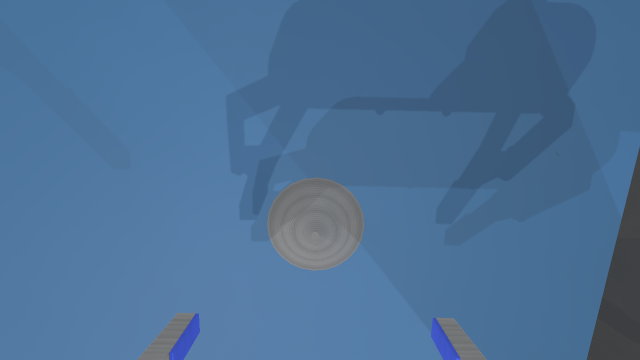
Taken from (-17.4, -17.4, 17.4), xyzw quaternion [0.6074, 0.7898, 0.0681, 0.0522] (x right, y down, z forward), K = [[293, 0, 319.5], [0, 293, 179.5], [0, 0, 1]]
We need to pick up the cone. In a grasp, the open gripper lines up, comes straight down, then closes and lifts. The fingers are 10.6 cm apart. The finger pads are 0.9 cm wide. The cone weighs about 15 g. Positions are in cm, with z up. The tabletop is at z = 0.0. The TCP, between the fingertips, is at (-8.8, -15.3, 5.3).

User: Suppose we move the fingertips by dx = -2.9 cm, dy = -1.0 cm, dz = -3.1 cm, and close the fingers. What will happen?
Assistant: The fingers miss it, and close on air.
